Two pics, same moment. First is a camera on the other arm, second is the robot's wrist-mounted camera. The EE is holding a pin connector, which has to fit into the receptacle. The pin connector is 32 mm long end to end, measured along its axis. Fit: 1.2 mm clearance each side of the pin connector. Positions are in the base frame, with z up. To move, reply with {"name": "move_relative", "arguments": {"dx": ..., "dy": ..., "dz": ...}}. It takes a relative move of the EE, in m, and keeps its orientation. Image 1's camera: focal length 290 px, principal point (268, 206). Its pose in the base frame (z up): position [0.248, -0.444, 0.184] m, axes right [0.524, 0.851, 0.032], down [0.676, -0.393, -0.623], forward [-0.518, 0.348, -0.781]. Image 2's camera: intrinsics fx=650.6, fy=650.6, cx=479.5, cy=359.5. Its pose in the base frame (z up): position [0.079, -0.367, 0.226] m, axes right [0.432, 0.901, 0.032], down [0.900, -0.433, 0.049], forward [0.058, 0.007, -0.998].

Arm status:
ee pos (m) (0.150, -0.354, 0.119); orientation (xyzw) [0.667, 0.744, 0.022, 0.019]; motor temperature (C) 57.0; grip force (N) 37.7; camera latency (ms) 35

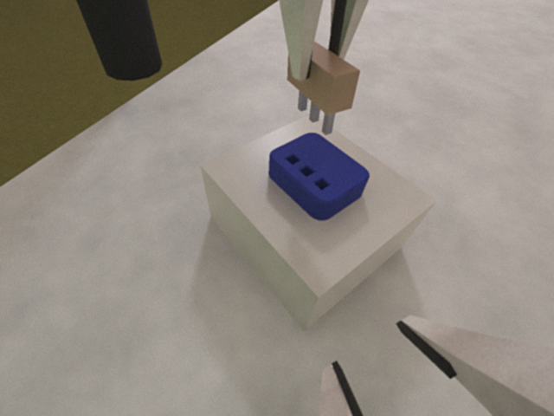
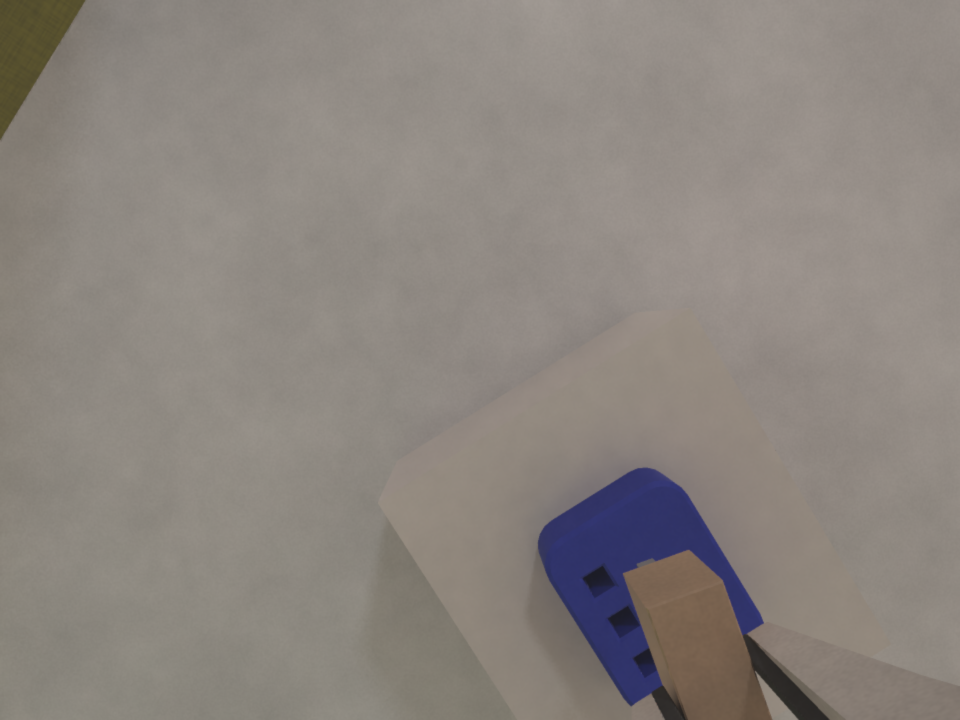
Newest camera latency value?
35 ms

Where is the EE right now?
(0.150, -0.354, 0.119)
